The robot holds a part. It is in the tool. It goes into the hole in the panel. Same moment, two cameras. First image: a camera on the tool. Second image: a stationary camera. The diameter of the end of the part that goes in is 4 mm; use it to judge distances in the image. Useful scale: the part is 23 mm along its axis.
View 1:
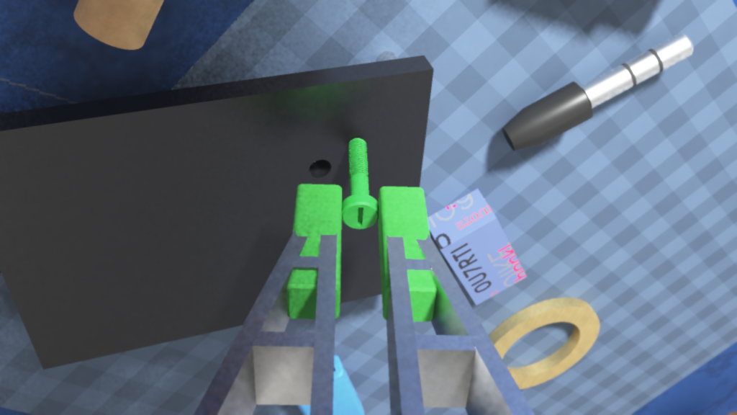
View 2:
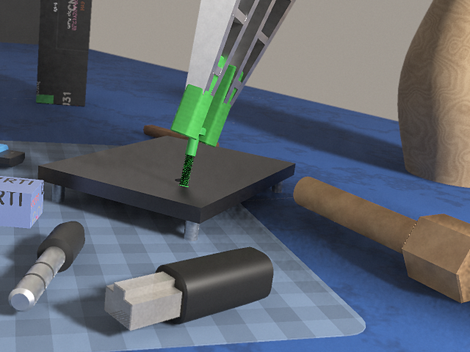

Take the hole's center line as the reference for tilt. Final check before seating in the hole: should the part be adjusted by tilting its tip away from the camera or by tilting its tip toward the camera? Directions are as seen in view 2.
It should be adjusted by tilting its tip 15° away from the camera.

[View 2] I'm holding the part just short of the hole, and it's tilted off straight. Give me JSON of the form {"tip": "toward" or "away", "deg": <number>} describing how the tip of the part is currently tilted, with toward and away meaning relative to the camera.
{"tip": "toward", "deg": 15}

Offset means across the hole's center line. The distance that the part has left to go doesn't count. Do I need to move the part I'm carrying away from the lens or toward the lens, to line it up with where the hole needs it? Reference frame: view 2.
I need to move it away from the lens.

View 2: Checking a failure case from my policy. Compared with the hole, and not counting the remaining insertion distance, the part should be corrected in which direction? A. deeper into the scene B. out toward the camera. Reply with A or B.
A

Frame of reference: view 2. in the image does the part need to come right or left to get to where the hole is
left

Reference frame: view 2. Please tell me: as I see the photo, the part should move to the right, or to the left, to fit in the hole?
To the left

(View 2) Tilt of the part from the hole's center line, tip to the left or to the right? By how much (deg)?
6° left

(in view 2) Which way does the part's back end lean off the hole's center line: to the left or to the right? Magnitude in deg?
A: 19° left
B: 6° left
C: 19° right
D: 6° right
D
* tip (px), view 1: (357, 144)
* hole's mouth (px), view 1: (320, 168)
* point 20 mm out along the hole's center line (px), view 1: (346, 229)
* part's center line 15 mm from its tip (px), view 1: (359, 191)
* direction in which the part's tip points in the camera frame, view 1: [-0.04, -0.69, 0.72]
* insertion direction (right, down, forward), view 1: [-0.31, -0.66, 0.69]
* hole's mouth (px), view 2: (181, 180)
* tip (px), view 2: (183, 186)
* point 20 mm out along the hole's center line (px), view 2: (186, 129)
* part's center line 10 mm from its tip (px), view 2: (189, 159)
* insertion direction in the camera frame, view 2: [-0.12, 0.96, 0.24]
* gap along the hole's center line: 0.6 mm
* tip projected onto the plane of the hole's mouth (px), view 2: (183, 187)
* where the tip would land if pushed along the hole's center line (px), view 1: (356, 143)
